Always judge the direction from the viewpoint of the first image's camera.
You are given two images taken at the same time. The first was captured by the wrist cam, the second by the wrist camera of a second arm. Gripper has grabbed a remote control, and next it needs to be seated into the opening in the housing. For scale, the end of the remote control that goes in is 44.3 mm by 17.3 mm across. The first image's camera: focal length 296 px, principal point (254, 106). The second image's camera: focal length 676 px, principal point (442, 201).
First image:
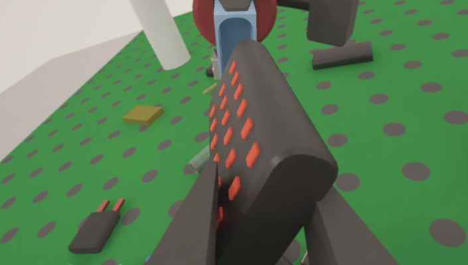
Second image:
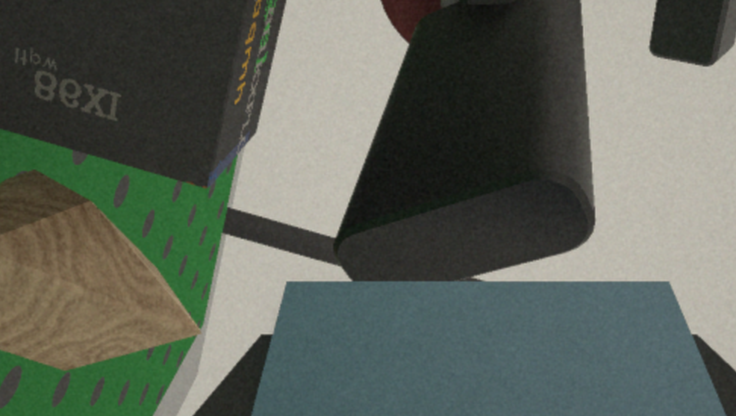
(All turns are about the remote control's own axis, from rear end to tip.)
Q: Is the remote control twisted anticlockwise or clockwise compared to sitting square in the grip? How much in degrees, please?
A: 24 degrees clockwise

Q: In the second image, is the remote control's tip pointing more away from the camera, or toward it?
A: toward

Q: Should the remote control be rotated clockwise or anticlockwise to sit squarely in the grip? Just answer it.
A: anticlockwise

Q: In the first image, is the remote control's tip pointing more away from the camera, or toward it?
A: away
